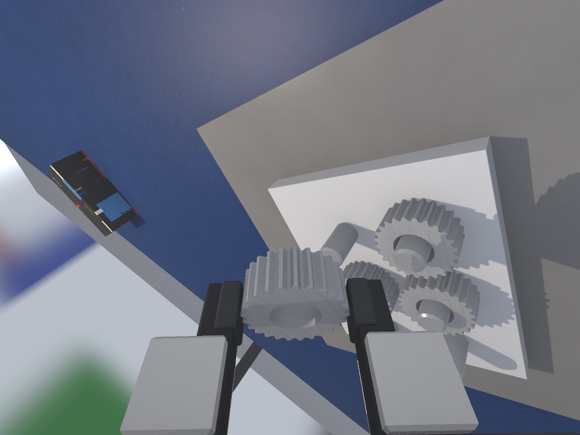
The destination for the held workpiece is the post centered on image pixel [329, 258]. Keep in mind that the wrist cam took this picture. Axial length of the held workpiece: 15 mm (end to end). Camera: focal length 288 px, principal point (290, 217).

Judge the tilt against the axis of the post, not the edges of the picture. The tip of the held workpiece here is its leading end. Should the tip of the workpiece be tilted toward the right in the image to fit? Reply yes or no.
yes
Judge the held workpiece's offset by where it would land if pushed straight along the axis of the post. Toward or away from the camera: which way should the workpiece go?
Away from the camera
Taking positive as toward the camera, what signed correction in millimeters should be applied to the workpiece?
-30.0 mm
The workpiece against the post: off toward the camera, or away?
toward the camera
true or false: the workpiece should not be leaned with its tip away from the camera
true
